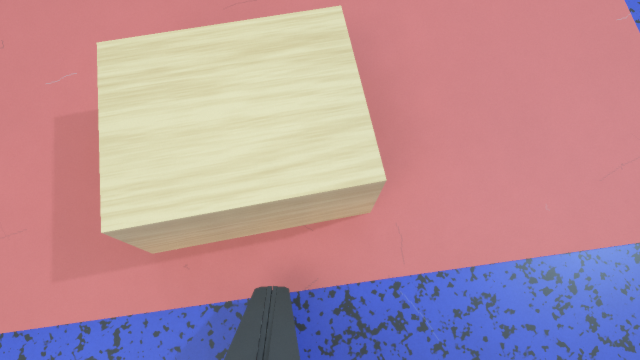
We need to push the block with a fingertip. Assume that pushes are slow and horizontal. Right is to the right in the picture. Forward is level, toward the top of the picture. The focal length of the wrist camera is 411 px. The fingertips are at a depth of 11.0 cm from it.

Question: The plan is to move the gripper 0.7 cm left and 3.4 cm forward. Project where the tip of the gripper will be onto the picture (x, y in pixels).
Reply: (251, 173)

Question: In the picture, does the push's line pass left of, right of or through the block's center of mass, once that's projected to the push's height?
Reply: Through it

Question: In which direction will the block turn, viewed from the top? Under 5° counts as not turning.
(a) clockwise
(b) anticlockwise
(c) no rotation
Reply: c
